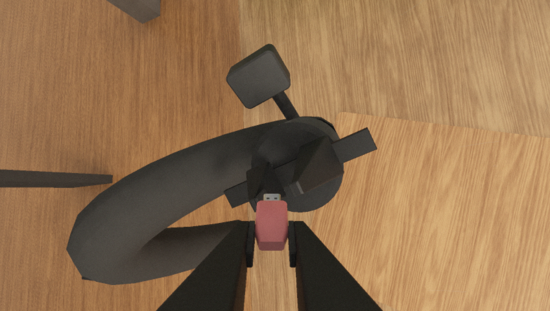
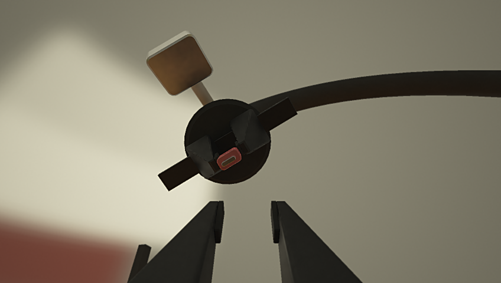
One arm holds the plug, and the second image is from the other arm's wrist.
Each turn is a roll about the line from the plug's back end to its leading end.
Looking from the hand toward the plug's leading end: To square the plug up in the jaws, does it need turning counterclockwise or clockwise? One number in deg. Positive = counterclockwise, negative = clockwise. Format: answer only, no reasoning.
0

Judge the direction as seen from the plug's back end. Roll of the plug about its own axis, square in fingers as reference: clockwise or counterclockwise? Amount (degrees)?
0°
